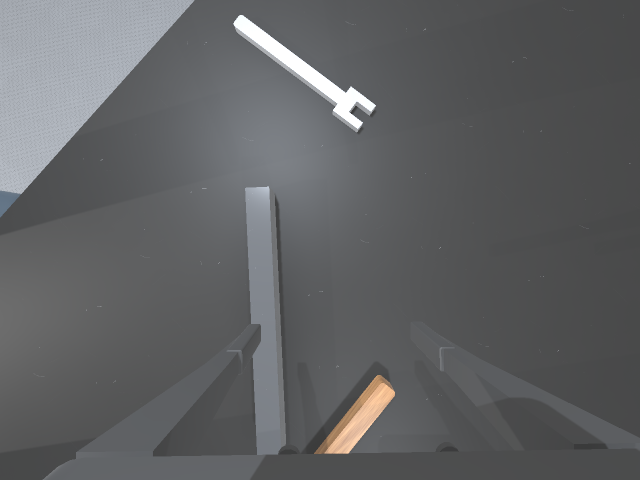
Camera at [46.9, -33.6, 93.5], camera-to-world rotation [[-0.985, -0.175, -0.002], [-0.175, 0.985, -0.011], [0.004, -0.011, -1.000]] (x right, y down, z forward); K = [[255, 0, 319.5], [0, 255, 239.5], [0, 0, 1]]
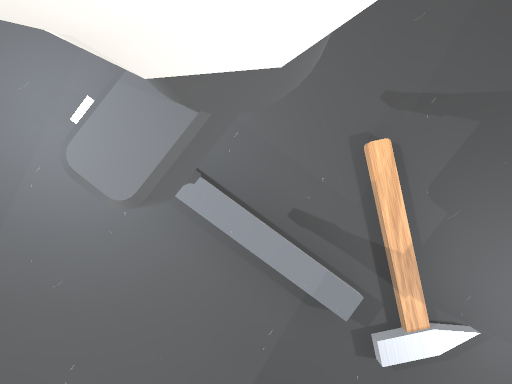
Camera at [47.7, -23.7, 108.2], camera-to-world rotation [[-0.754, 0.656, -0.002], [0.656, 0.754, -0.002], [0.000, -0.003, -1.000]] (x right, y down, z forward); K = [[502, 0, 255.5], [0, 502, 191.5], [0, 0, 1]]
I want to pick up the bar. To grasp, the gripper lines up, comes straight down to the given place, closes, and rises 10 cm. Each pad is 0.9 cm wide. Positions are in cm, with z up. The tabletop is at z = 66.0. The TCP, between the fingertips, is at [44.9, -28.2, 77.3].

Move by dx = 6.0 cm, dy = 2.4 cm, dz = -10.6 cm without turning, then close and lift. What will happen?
It's held firmly, and lifts cleanly.

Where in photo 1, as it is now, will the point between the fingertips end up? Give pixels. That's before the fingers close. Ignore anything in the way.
[268, 309]

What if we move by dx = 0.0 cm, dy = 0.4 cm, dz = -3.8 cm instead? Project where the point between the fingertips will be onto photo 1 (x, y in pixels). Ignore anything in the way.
[331, 319]

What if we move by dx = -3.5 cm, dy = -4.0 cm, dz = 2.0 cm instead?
[412, 283]
